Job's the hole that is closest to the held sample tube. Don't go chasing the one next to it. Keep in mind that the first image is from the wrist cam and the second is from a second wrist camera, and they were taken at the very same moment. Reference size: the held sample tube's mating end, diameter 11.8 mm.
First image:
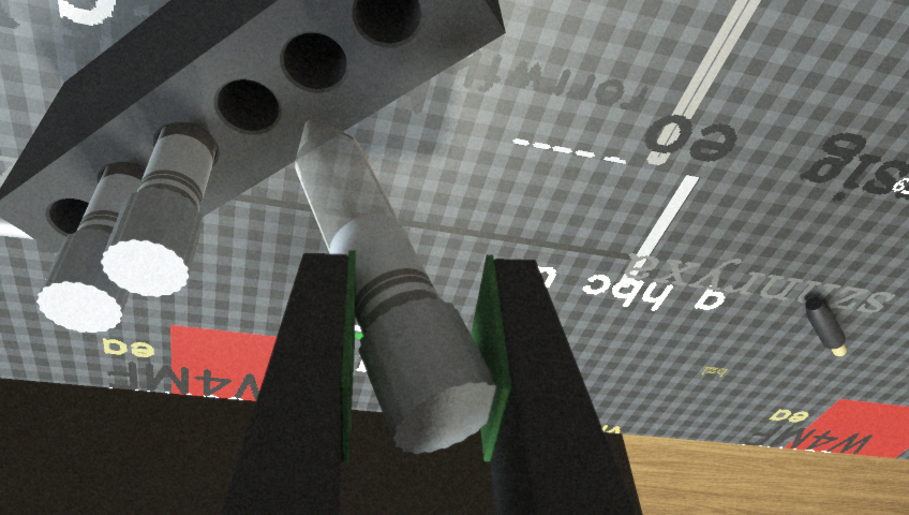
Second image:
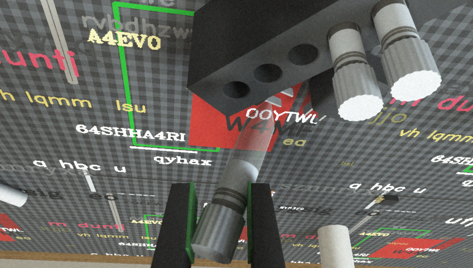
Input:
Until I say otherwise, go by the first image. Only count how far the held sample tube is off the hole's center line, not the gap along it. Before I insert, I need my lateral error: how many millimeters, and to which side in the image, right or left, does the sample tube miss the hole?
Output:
1.2 mm, right
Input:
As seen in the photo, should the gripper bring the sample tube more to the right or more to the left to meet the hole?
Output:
It should bring it more to the left.
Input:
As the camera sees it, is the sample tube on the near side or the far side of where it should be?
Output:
the far side
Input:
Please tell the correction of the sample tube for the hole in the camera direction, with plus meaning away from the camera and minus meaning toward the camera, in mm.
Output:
-1.8 mm
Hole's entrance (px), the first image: (315, 63)
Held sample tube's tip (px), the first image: (312, 125)
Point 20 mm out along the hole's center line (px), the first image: (306, 121)
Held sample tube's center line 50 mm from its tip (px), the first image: (408, 331)
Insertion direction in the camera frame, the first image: [-0.06, -0.71, 0.70]
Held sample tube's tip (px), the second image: (267, 104)
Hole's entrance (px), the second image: (267, 74)
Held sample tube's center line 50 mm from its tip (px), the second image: (225, 213)
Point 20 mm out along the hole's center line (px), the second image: (269, 110)
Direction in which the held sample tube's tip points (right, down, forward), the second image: [0.33, -0.78, 0.53]
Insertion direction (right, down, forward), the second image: [0.00, -0.84, 0.55]
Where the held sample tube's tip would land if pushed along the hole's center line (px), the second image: (265, 71)
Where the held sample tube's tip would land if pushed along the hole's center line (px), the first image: (319, 72)
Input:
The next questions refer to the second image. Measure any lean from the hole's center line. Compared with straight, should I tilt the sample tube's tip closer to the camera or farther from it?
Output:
Closer to the camera.
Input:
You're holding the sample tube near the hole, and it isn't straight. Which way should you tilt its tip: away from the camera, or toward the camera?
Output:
toward
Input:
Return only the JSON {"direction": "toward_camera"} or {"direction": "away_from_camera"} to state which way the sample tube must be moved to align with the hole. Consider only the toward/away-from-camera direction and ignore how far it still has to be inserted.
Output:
{"direction": "away_from_camera"}
